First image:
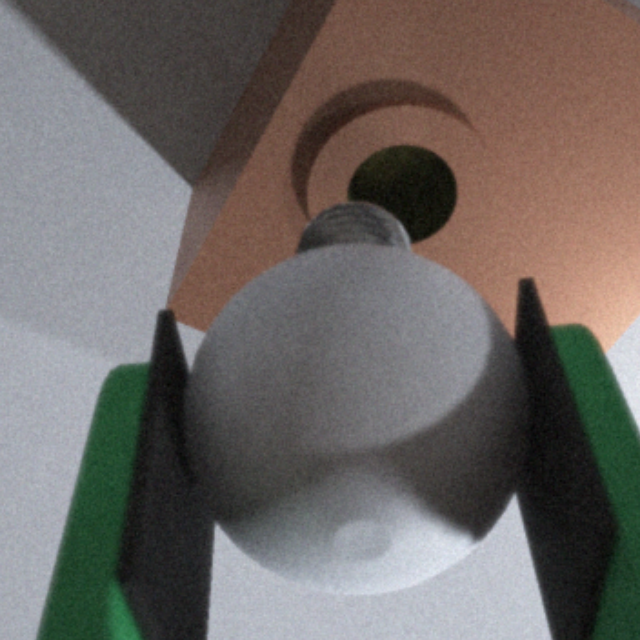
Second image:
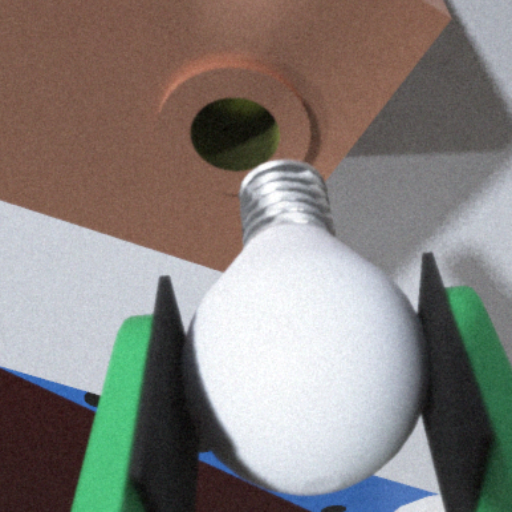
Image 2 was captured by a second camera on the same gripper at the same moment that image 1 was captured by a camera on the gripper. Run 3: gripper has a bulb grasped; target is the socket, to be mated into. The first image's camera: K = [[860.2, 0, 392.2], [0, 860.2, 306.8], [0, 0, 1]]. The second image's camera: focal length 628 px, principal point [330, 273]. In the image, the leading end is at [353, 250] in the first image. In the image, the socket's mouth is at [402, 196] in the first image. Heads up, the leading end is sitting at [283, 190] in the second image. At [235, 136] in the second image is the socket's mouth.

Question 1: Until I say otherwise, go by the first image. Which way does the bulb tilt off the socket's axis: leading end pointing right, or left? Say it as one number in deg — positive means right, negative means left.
2
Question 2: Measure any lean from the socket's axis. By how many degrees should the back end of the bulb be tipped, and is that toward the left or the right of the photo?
2°, toward the right.
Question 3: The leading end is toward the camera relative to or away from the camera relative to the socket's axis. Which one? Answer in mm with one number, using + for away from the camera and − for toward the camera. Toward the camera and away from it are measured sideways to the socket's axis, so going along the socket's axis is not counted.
-1
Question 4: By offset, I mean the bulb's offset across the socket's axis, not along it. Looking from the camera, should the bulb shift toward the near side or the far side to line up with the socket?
Far side
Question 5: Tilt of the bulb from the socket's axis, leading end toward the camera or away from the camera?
Away
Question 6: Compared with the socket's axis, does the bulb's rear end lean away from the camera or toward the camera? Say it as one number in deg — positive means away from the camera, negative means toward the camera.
-3
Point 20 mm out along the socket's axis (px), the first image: [419, 273]
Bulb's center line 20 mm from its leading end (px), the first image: [356, 341]
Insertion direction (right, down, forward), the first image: [-0.09, -0.56, 0.83]
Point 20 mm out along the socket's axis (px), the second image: [235, 216]
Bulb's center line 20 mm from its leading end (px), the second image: [296, 291]
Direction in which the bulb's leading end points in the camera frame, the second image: [-0.14, -0.77, 0.62]
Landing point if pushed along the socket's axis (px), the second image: [278, 135]
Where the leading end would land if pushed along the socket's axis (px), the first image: [348, 197]
